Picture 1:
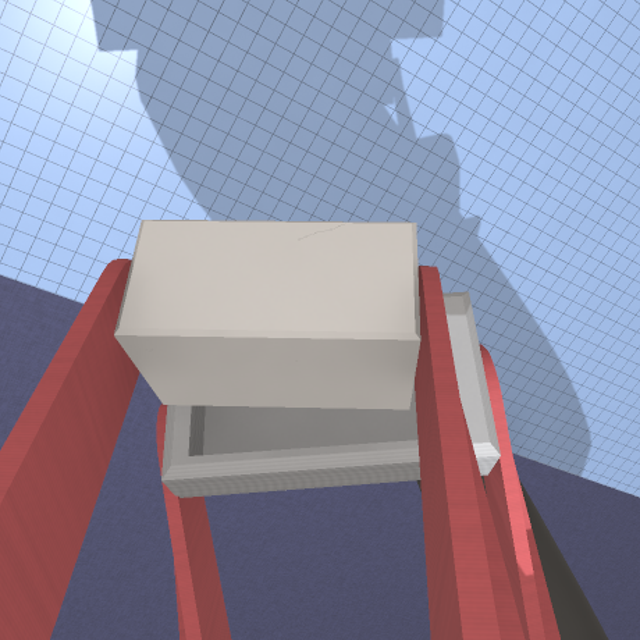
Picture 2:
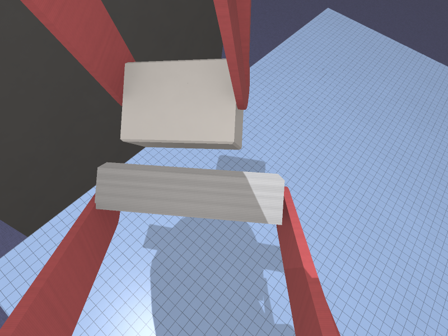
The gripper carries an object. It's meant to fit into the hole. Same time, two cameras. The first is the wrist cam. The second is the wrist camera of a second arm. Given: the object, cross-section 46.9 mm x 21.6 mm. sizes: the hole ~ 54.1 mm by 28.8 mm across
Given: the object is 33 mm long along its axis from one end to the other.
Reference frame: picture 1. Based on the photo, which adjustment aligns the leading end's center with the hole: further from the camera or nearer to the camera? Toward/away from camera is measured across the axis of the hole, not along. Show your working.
Picture 1: leading end at (290, 355), hole at (321, 377)
Picture 2: leading end at (183, 145), hole at (195, 169)
Let g be the gap along the axis, d the offset away from picture 1's camera, and s the offset to the right in picture 1
s ≈ -5.7 mm
In picture 1 it looks 4.8 mm out along the axis: 0.37 g + 0.93 d + 0.05 s = 4.8
In picture 2 it looks 9.6 mm out along the axis: 1.0 g - 0.02 d = 9.6
Solving: g = 9.6 mm, d = 1.6 mm
Answer: nearer
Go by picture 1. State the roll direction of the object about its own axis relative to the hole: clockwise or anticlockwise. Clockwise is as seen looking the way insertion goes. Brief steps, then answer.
Across its leading end, its midline runs from (178, 354) to (403, 357)
Matched to the hole, that would run from (177, 364) to (403, 347)
So it's rolled about 6° clockwise
Answer: clockwise
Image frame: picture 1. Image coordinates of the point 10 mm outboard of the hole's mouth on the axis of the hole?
(319, 358)
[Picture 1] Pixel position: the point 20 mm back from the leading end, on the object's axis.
(280, 310)
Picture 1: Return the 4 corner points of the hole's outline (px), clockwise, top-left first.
(196, 324), (438, 308), (459, 436), (188, 456)
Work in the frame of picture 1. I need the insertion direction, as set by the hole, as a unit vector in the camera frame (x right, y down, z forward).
[0.00, 0.56, 0.83]
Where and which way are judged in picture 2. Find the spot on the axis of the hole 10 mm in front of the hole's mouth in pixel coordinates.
(196, 145)
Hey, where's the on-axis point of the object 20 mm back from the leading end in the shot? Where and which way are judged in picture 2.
(186, 99)
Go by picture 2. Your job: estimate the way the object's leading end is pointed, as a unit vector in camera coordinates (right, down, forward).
[-0.05, 1.00, -0.03]
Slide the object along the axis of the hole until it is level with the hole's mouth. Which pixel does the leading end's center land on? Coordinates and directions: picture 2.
(182, 168)
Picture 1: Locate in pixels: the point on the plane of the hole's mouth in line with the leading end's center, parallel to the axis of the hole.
(293, 374)
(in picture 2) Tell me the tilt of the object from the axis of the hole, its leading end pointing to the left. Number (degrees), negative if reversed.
-1
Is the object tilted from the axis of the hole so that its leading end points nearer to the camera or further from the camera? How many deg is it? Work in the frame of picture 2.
0°
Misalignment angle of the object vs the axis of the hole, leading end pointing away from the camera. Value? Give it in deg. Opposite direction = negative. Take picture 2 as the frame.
0
